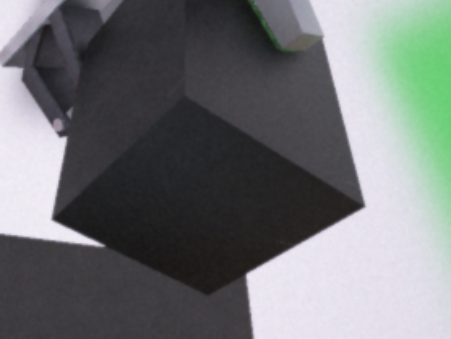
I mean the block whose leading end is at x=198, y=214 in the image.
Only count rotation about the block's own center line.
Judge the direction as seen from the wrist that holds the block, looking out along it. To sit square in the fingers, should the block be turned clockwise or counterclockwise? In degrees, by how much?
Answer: counterclockwise, 6°
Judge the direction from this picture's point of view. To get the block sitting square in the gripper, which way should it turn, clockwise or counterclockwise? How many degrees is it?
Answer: clockwise, 6°
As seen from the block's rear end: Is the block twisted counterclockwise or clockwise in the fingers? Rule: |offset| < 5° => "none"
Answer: clockwise
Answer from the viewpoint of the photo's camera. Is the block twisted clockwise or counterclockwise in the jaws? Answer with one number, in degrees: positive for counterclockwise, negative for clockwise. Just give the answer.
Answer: 6
